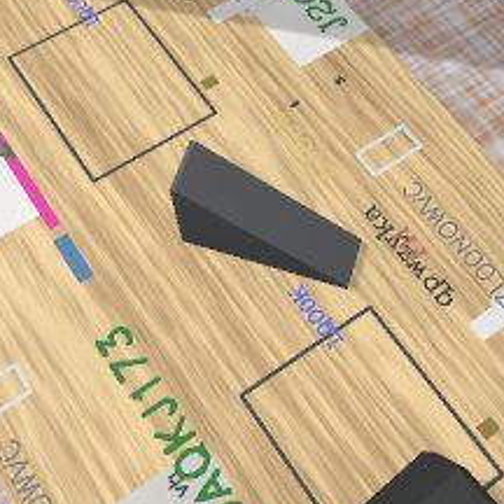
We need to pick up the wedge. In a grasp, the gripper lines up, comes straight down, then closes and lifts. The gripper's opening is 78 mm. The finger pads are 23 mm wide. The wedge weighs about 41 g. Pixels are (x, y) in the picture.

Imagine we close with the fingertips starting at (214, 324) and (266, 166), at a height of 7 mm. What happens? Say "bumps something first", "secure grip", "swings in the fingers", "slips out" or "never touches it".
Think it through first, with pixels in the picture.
Way in: clear.
The fingers overlap it by 32 mm from their tips.
Width at the pads: 23 mm
Once gripped, the pads press on it head-on.
Weight: about 41 g
Center of mass: (247, 218), 1 mm horizontally from the middle of where it's gripped
The pads can hold that.
Answer: secure grip
